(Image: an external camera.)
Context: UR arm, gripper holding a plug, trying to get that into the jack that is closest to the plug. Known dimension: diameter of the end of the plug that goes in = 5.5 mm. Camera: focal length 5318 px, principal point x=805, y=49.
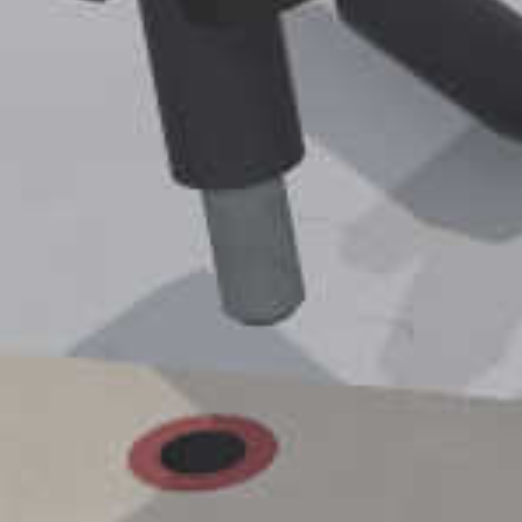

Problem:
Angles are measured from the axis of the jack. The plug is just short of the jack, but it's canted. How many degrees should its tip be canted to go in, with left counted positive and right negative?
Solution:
+4°

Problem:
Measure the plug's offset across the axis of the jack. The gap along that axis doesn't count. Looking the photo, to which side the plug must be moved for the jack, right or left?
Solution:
Left

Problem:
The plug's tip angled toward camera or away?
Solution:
toward

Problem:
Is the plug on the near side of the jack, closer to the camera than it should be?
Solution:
No

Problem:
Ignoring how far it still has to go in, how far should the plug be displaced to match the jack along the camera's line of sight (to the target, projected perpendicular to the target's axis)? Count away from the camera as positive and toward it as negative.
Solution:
-2.1 mm

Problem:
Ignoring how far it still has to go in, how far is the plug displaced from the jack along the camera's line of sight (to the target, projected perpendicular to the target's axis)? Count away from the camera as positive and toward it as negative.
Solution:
+2.1 mm
